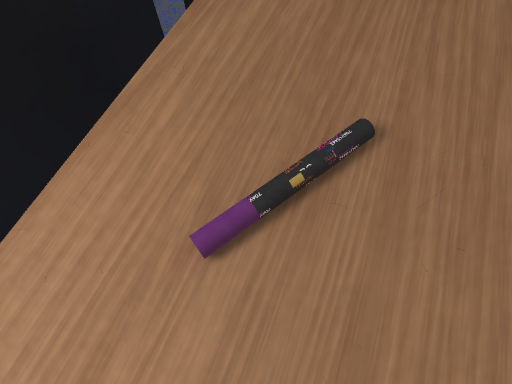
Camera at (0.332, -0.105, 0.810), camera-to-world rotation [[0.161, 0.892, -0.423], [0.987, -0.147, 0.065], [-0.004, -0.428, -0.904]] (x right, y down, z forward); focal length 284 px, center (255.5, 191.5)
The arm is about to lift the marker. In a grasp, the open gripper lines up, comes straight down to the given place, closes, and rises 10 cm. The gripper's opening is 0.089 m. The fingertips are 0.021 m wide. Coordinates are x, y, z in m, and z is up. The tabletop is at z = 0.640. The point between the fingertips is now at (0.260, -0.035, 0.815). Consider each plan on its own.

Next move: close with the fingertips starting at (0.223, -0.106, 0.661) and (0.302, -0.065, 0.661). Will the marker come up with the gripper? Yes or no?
No

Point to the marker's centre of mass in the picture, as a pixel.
(289, 182)

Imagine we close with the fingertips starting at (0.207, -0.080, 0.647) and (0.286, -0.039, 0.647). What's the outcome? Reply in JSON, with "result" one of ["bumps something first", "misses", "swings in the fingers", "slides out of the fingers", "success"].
{"result": "success"}

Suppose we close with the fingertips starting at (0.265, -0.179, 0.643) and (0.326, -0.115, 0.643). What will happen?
The fingers miss it, and close on air.

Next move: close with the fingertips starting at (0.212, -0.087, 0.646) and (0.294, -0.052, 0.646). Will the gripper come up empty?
No.

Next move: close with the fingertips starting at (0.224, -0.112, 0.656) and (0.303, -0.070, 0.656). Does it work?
No
